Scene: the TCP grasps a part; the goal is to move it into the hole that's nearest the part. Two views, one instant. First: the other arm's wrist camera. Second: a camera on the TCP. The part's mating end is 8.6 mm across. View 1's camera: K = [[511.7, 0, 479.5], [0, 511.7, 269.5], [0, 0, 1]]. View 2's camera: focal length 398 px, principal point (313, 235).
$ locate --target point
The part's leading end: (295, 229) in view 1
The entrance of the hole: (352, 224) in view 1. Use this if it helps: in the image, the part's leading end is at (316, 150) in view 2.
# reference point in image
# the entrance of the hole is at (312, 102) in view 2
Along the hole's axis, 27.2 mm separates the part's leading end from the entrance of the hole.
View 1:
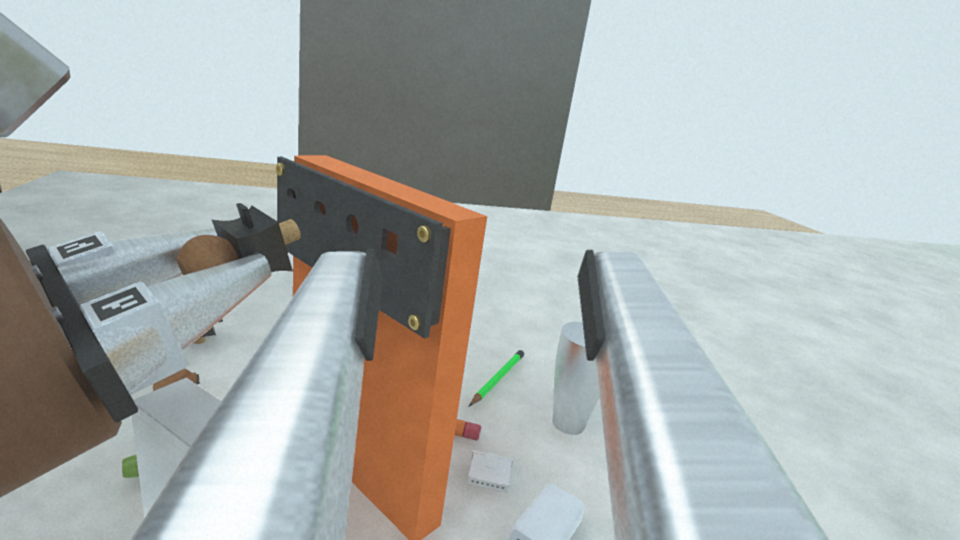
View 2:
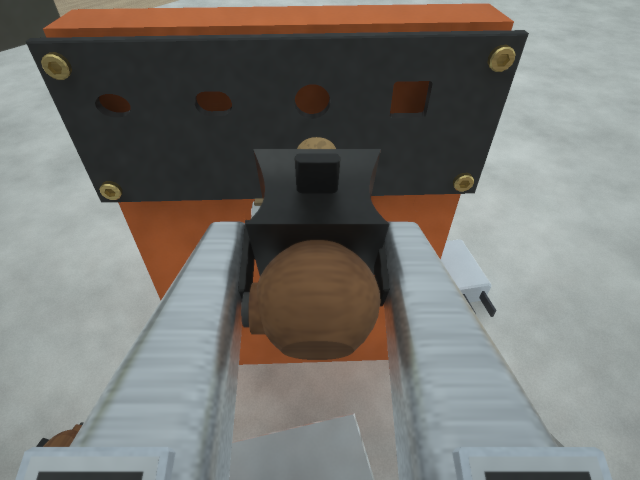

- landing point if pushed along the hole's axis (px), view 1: (352, 221)
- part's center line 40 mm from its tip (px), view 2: (317, 332)
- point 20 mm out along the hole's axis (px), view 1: (311, 230)
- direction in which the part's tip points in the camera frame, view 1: [0.71, -0.41, 0.57]
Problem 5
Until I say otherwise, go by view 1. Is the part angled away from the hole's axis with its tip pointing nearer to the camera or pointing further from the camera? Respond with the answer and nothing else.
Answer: nearer
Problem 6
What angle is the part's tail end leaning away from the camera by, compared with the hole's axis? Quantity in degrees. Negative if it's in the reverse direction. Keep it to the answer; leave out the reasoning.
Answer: 8
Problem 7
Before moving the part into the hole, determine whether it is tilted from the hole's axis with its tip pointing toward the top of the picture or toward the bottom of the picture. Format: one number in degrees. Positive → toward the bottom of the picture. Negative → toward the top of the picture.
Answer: -14
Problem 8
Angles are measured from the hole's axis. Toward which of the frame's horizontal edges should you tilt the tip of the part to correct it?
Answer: Toward the bottom edge
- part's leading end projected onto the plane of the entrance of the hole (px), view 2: (312, 97)
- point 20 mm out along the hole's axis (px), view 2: (315, 139)
